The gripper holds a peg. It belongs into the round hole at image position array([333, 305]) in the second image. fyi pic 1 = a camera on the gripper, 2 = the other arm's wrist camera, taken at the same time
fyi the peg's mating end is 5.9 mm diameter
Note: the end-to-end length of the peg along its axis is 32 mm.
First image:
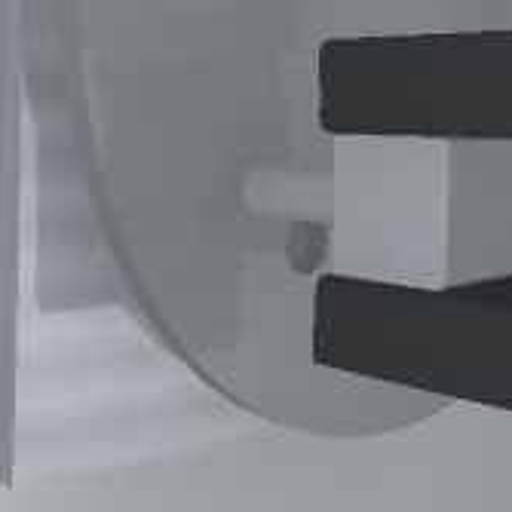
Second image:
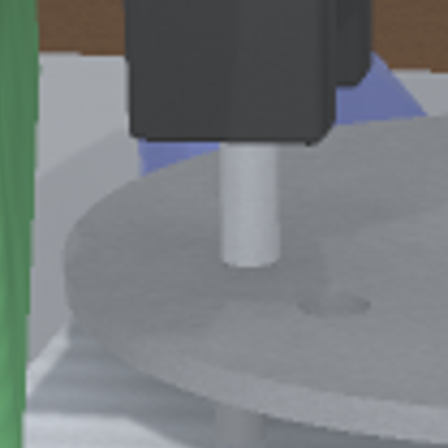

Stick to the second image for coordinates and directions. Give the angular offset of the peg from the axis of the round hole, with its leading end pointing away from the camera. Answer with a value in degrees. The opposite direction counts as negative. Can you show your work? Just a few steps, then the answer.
If it were straight, the peg would be seen about 72° from end-on
It's seen about 72° from end-on
Its rear end leans 72 - 72 = 0°
So: 0

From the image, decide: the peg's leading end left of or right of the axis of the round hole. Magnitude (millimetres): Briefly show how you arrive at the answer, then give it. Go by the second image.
Leading end at [251, 267], round hole at [333, 305]
Gap along the axis ≈ 1.3 mm
Pushed straight in, it lands at [251, 279]
Its miss has a component of 81.9 px left
Scale that way ≈ 9.78 px/mm
Offset = 81.9 / 9.78 = 8.4 mm
So: Left, 8.4 mm

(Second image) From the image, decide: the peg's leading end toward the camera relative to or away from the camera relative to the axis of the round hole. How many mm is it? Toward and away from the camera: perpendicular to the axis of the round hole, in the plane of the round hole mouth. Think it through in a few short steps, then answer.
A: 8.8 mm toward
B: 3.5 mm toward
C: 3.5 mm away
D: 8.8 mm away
The second image: leading end at [251, 267], round hole at [333, 305]
The first image: leading end at [256, 188], round hole at [306, 243]
Let g be the gap along the axis, d the offset away from the second image's camera, and s the offset to the right in the second image
s ≈ -8.4 mm
In the second image it looks 4.0 mm out along the axis: 0.95 g + 0.32 d + 0.01 s = 4.0
In the first image it looks -5.3 mm across the axis (down is positive): -0.94 d - 0.35 s = -5.3
Solving: g = 1.3 mm, d = 8.8 mm
So: D
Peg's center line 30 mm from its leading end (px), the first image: [467, 207]
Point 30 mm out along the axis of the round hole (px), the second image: [330, 9]
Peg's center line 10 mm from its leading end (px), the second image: [248, 174]
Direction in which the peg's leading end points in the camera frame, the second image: [0.04, 0.93, 0.36]
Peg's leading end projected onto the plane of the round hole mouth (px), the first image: [249, 188]

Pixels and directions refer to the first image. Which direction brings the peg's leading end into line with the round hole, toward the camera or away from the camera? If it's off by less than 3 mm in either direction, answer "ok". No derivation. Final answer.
Away

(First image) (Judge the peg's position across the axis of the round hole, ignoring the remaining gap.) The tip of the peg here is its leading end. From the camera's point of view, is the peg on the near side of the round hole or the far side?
The near side.
